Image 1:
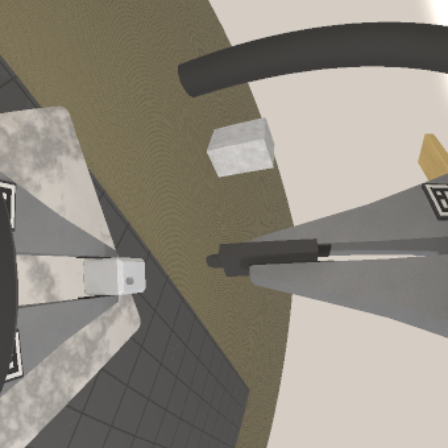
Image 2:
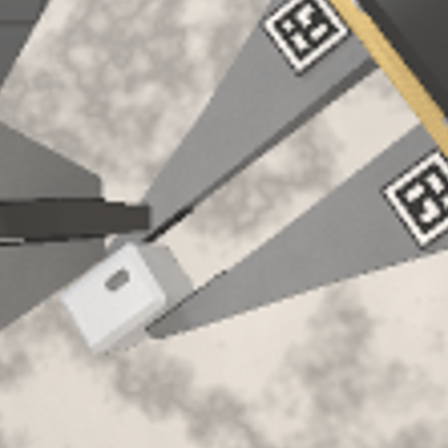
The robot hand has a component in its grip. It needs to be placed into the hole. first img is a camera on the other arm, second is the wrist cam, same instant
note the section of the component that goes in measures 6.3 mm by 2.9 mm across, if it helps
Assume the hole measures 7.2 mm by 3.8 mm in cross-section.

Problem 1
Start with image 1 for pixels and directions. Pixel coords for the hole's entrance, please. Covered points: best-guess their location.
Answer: (129, 280)

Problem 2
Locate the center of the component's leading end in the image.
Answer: (207, 261)

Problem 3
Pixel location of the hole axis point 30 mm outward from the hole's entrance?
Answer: (187, 279)

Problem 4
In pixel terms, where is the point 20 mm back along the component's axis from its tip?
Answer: (268, 258)

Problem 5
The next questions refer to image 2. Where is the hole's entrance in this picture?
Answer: (117, 280)

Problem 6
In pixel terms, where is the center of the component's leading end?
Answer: (133, 221)

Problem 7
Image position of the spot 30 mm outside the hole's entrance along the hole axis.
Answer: (54, 283)

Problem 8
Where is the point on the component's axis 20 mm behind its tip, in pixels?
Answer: (77, 219)

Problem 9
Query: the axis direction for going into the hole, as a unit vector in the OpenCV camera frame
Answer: [0.40, 0.05, 0.91]

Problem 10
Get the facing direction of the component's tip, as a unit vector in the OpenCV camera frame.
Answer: [0.43, 0.02, 0.90]

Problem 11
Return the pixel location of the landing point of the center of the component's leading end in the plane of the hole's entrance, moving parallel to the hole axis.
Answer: (227, 228)

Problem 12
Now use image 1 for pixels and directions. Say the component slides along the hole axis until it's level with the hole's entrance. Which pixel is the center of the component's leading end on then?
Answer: (89, 268)

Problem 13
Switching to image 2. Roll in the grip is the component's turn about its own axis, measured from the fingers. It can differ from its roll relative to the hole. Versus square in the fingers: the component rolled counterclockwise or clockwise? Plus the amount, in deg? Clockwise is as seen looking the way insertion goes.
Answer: Unclear from this view: somewhere between 3 degrees clockwise and 31 degrees counterclockwise. A closer look or another angle would help.

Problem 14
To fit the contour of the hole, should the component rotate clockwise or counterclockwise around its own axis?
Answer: counterclockwise

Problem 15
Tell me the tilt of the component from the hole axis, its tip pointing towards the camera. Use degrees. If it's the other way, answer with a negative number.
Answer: 2

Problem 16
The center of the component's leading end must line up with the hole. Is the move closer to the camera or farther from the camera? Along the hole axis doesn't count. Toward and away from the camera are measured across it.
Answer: farther

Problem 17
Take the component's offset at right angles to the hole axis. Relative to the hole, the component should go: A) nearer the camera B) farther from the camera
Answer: B

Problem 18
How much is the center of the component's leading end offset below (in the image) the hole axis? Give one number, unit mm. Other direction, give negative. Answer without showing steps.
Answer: -12.4

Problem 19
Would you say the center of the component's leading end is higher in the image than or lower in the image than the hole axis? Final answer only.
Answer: higher

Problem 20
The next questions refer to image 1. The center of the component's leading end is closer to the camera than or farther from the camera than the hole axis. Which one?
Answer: closer

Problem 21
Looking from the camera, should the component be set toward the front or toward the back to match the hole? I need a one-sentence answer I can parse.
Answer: It should be set toward the back.
